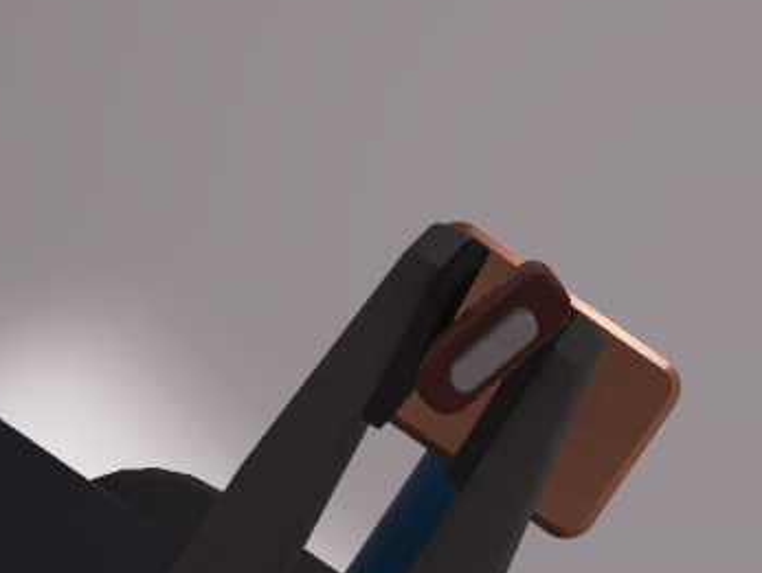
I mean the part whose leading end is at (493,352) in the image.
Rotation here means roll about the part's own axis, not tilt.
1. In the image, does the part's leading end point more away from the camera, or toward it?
toward
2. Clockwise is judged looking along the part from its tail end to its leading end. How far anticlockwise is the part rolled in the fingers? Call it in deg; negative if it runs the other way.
+14
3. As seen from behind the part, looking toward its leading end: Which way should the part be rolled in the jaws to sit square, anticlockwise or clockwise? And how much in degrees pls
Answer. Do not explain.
clockwise, 14 degrees
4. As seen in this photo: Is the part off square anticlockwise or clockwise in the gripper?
clockwise
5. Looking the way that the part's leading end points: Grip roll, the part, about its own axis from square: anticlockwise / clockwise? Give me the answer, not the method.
anticlockwise
